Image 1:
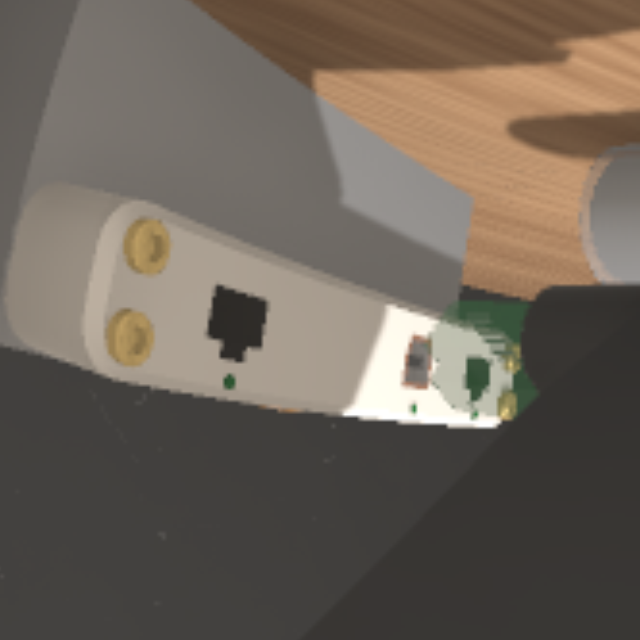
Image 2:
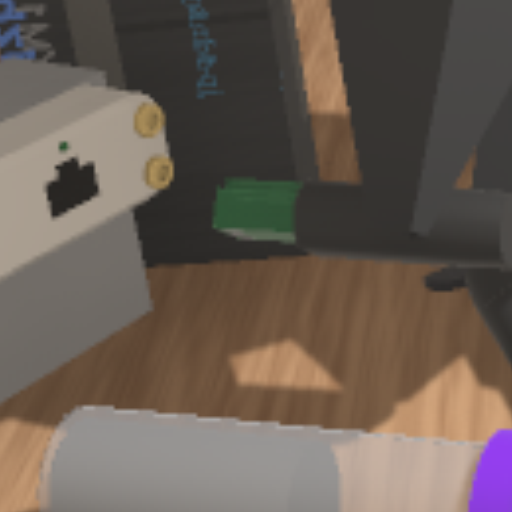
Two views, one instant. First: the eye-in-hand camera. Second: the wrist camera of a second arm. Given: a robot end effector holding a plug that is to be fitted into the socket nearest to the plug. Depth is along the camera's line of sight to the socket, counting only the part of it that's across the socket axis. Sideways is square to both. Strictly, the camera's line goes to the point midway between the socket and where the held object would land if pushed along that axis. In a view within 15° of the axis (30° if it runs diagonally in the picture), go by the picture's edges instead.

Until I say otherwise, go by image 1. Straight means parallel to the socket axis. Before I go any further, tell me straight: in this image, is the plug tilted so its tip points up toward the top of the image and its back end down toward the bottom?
No
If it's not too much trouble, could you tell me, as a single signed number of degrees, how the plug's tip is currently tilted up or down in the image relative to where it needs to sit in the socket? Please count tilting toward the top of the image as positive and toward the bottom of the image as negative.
-3°
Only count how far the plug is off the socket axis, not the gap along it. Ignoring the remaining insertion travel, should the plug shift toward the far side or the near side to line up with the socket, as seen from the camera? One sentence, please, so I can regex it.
It should shift toward the far side.
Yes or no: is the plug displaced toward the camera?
Yes
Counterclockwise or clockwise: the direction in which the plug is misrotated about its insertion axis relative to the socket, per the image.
clockwise
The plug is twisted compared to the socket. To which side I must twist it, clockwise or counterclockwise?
Counterclockwise
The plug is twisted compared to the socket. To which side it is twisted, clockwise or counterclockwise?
Clockwise
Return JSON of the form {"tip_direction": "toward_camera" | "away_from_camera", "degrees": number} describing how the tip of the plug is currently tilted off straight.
{"tip_direction": "away_from_camera", "degrees": 20}
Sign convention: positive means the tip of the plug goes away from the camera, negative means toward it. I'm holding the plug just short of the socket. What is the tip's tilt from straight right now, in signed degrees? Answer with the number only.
20
